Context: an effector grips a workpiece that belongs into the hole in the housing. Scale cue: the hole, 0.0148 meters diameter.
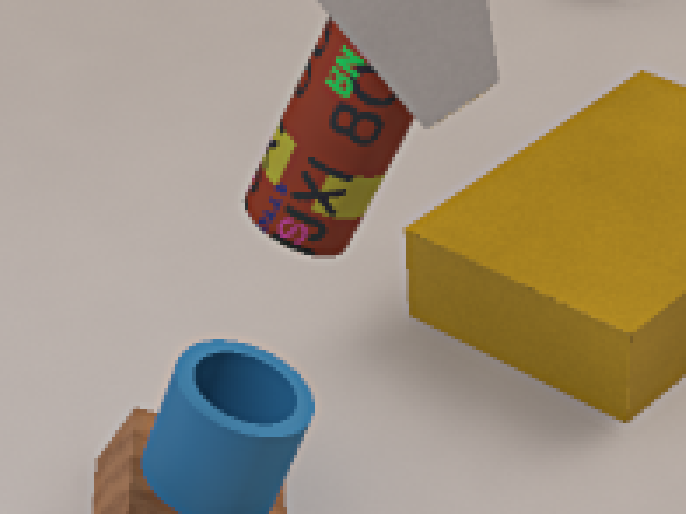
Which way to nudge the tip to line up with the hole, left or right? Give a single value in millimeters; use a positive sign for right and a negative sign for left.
1.9

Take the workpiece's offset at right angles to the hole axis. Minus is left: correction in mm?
1.9 mm
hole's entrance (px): (246, 387)
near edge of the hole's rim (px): (234, 417)
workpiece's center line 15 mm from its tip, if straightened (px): (336, 121)
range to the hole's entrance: 25.3 cm

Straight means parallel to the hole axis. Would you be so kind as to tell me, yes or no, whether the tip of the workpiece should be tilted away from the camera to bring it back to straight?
Yes

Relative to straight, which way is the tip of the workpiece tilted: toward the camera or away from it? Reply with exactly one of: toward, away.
toward

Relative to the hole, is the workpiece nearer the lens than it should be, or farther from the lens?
Nearer
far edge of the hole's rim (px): (257, 358)
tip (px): (295, 223)
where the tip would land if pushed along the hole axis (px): (230, 388)
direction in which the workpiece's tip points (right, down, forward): [-0.42, 0.68, 0.60]
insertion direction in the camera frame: [-0.34, 0.67, 0.66]
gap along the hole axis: 27.4 mm
